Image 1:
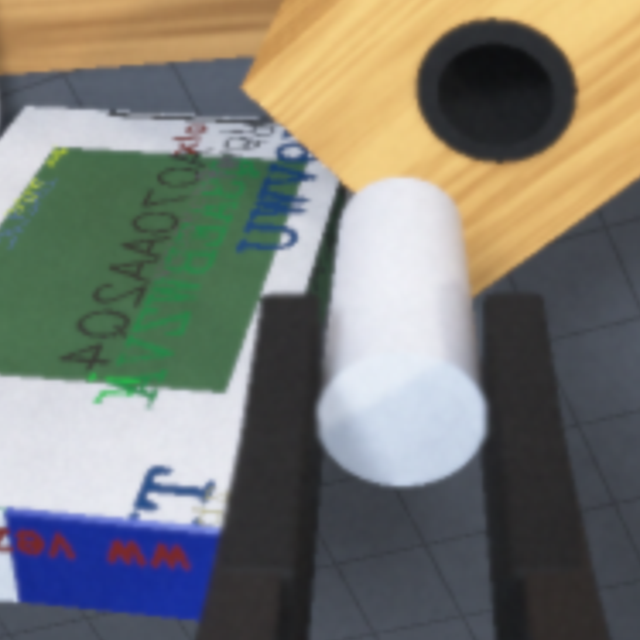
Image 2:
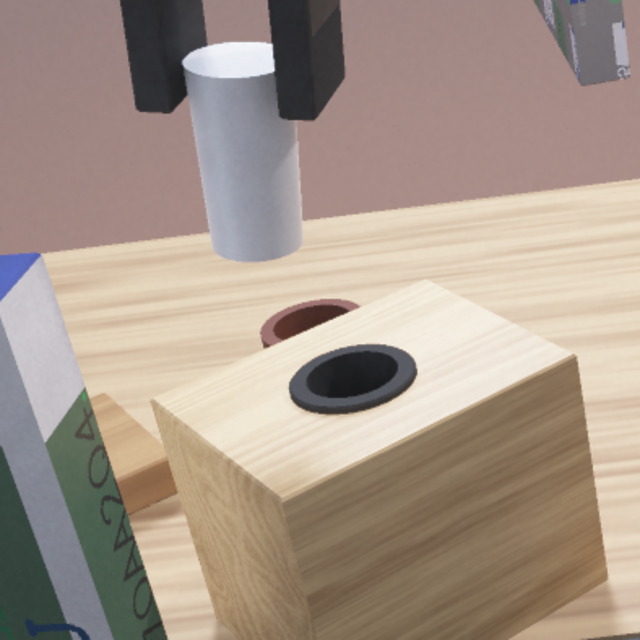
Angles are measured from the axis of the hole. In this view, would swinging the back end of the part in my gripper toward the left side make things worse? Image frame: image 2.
No
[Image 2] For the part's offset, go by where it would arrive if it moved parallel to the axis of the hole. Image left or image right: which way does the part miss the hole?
Image left
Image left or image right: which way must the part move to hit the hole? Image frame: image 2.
Image right
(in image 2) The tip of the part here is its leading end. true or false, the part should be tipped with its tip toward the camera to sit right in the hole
true
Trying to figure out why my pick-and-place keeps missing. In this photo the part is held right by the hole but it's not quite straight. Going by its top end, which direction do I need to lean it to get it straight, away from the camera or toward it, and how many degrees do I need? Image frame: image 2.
Away from the camera, 3°
